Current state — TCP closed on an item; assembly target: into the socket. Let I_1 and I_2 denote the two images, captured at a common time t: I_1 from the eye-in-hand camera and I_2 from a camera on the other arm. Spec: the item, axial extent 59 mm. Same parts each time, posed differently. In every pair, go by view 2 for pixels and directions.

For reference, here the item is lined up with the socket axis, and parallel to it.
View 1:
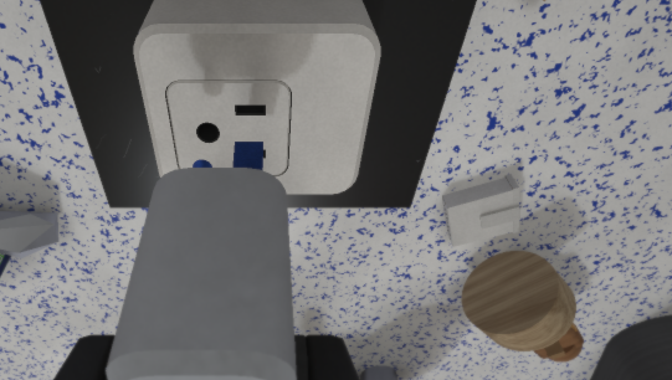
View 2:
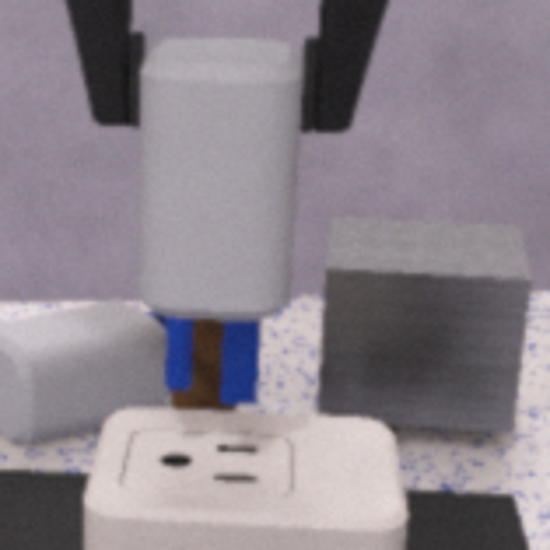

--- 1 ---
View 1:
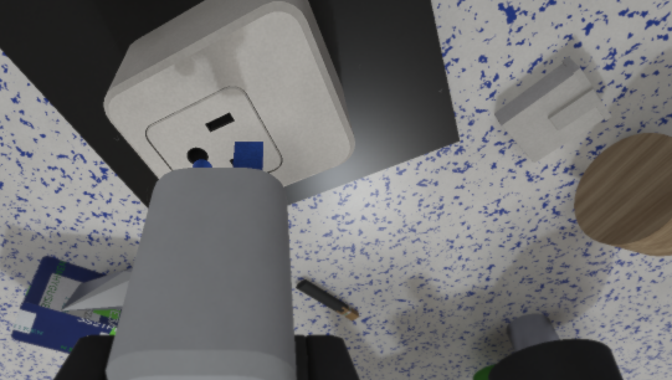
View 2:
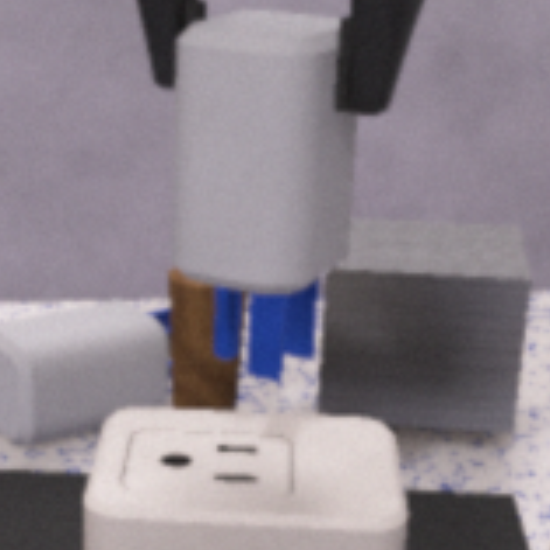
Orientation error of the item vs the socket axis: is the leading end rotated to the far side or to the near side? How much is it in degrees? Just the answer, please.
0.0°
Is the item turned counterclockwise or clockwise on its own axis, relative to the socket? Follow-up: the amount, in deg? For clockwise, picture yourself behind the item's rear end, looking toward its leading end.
26.7° clockwise
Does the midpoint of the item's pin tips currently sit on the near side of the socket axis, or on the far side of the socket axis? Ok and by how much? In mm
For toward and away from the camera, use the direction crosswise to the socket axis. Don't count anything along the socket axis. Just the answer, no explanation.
4.3 mm to the far side
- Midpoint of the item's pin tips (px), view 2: [255, 361]
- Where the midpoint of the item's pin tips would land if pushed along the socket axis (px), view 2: [250, 454]
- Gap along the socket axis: 18.2 mm

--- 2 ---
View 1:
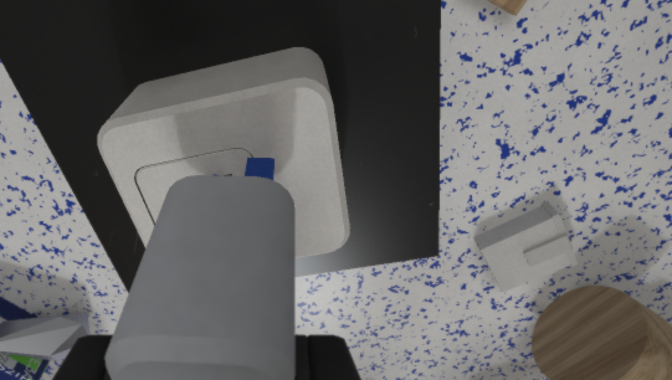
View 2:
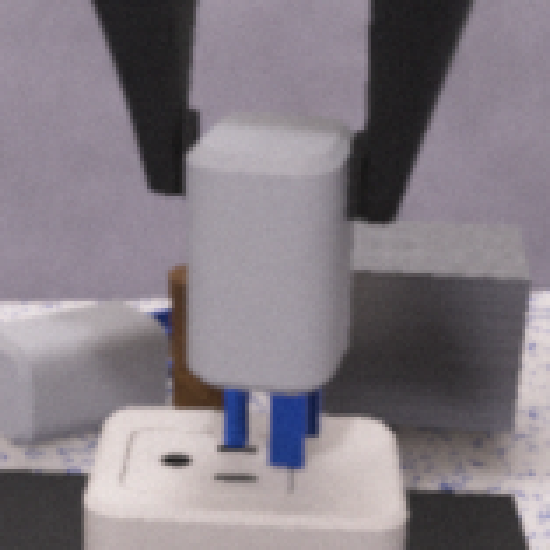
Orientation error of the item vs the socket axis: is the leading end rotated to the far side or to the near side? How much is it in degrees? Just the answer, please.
4.5° to the far side
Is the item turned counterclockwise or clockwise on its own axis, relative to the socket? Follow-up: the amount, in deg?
13.1° clockwise
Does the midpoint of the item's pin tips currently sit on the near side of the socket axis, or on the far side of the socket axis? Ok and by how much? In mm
5.5 mm to the far side
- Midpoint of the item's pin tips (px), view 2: [267, 447]
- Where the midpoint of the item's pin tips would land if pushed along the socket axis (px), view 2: [266, 452]
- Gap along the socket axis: 1.0 mm
